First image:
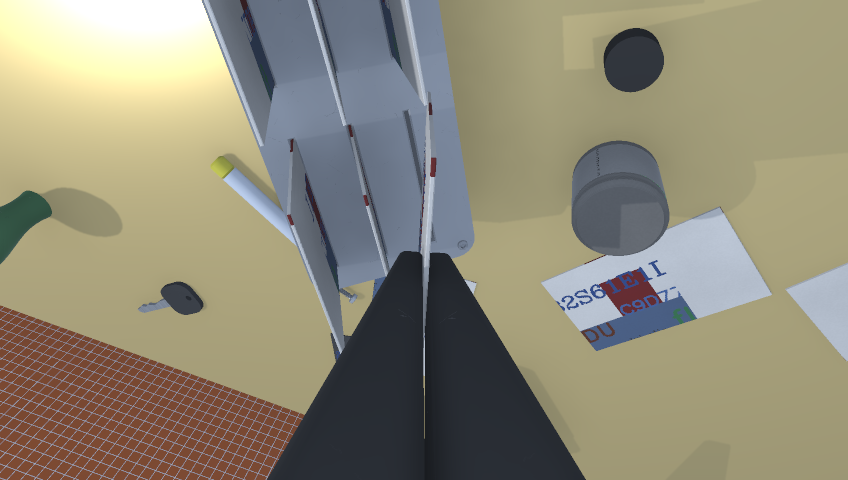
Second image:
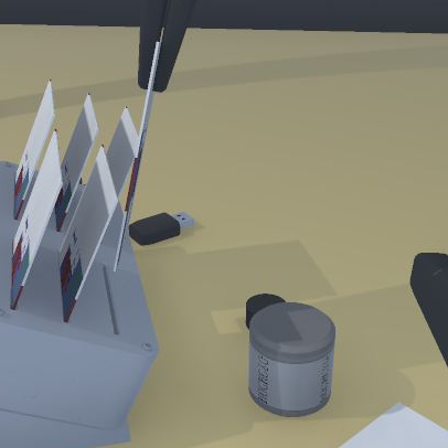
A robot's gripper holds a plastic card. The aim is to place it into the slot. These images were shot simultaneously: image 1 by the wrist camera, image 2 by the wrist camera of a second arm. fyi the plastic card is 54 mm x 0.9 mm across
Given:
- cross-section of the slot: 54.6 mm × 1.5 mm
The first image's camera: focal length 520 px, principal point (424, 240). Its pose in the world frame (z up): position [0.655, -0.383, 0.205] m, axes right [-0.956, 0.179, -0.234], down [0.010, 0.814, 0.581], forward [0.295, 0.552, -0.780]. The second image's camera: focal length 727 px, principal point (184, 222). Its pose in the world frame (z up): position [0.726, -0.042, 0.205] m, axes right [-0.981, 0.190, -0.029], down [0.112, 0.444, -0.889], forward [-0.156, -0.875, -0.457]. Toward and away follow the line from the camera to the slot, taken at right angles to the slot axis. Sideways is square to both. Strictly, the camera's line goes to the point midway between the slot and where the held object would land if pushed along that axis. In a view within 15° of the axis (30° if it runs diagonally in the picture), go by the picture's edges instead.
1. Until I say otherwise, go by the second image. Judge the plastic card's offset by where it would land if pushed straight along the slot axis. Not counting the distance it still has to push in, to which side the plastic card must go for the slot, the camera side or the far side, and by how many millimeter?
To the camera side, 10 mm.
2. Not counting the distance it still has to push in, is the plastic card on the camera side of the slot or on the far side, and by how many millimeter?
On the far side, 10 mm.
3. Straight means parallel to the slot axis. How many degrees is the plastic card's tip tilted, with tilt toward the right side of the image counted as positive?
12.1°
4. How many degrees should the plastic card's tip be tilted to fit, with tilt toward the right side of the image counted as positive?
-12.1°
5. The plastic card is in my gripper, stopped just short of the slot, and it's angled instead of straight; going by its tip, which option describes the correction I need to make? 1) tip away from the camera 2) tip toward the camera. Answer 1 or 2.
1
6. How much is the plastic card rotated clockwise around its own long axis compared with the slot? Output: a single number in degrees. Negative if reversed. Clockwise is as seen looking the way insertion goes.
14.7
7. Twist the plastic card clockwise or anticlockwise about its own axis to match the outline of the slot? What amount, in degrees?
14.7 degrees anticlockwise
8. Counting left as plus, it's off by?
3 mm
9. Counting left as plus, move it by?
-3 mm
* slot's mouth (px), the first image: (420, 181)
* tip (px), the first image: (424, 174)
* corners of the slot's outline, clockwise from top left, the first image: (404, 114), (408, 113), (434, 239), (431, 240)
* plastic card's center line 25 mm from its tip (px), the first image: (424, 198)
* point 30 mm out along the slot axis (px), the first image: (438, 221)
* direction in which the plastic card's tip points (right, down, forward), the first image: [0.00, -0.39, 0.92]
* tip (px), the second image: (120, 252)
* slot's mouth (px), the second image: (109, 295)
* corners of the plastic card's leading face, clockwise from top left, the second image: (124, 237), (126, 237), (115, 271), (113, 270)
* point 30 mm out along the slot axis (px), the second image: (136, 233)
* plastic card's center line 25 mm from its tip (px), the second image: (131, 194)
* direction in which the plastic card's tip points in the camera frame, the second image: [-0.20, 0.95, 0.22]
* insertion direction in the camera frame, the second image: [-0.39, 0.85, 0.35]
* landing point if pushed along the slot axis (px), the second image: (107, 282)
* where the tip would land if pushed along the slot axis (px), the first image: (416, 157)
